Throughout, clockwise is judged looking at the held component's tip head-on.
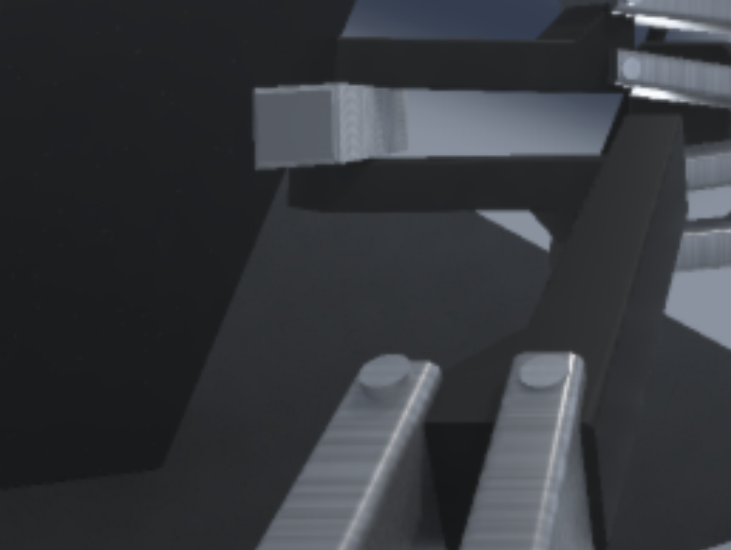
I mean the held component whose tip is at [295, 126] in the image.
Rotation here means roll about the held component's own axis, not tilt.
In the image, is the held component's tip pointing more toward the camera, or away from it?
Toward
